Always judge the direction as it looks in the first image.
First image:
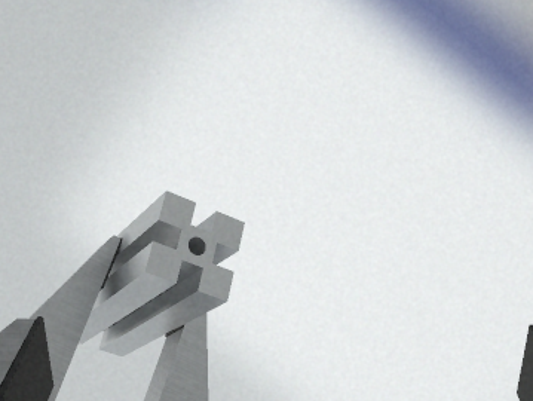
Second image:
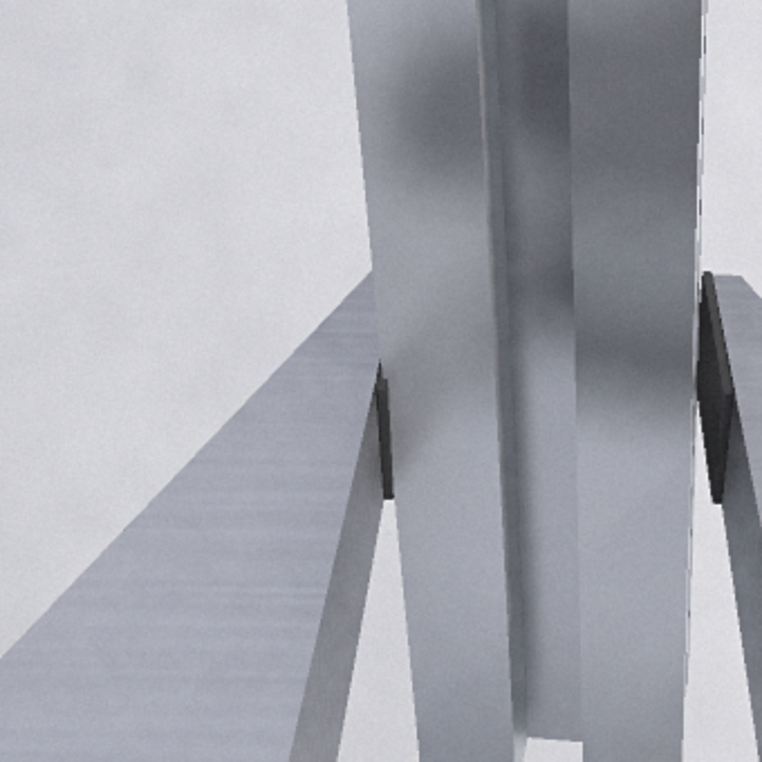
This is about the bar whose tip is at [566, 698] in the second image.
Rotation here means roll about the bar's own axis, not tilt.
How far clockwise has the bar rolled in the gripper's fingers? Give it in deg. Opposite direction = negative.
-7

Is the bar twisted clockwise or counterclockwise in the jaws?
Counterclockwise
